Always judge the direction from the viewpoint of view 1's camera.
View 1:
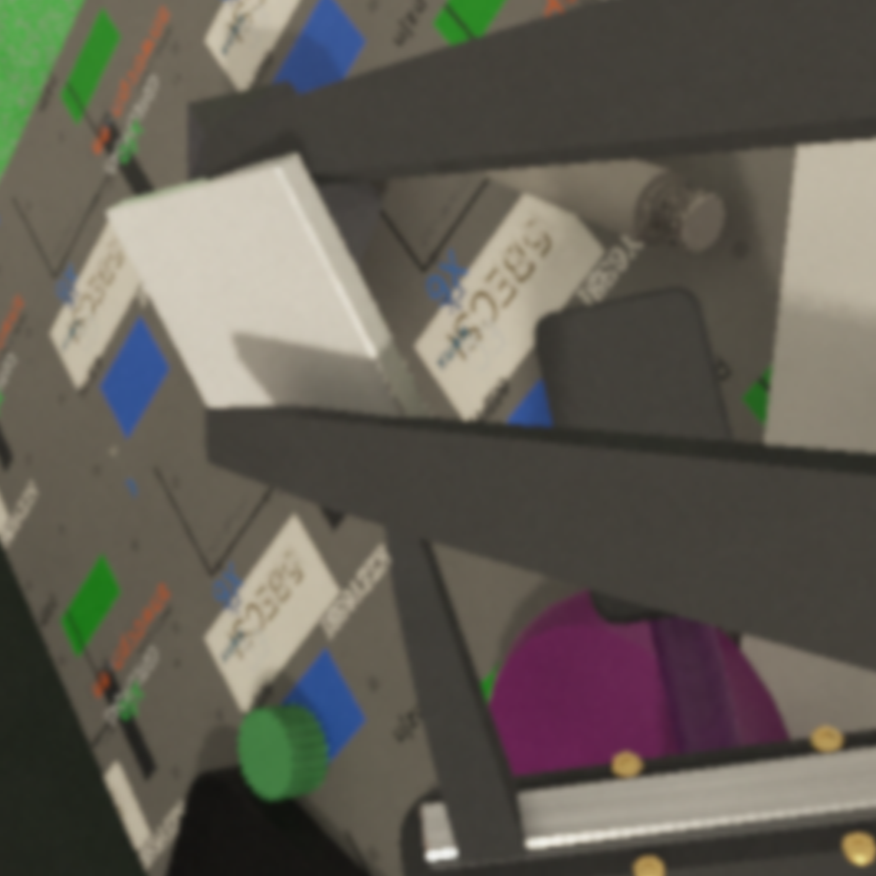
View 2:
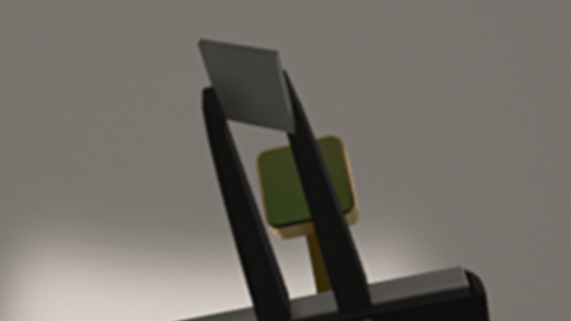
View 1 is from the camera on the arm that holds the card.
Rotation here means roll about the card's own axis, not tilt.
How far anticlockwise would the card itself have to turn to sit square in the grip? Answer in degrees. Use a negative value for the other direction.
-29
